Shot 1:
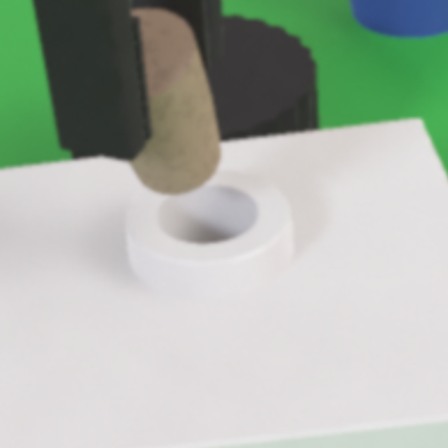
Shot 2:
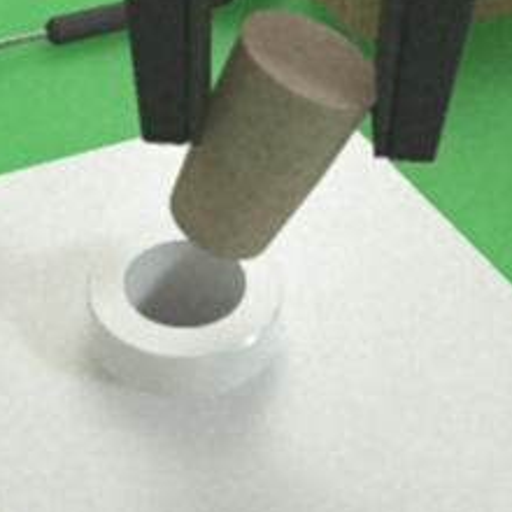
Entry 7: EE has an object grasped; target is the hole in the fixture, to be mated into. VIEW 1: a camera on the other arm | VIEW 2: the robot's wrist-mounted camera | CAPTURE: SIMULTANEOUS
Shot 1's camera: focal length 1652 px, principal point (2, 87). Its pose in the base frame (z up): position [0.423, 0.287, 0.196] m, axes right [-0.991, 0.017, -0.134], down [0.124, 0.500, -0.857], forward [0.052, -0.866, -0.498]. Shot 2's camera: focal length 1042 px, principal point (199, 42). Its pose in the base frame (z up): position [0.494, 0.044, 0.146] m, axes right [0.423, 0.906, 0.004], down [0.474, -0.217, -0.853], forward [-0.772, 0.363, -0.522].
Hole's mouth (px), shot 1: (207, 213)
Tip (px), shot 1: (177, 158)
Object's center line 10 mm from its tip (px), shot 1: (161, 117)
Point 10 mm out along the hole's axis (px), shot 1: (202, 158)
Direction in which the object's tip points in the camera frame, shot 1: [0.30, 0.60, 0.74]
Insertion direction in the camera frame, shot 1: [0.13, 0.86, 0.50]
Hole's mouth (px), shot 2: (185, 281)
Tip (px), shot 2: (220, 217)
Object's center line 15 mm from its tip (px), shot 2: (274, 123)
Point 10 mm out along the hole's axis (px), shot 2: (184, 220)
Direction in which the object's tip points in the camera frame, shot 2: [-0.38, 0.77, 0.51]
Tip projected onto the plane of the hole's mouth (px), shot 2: (218, 294)
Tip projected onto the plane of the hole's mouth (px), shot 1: (184, 227)
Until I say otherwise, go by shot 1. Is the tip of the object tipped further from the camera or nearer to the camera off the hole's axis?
Further
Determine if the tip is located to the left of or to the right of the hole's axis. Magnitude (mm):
Left, 4 mm
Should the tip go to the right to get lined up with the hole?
Yes
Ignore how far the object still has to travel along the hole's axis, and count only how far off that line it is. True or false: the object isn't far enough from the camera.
True
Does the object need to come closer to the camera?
No.
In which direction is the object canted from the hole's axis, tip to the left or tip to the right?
Right
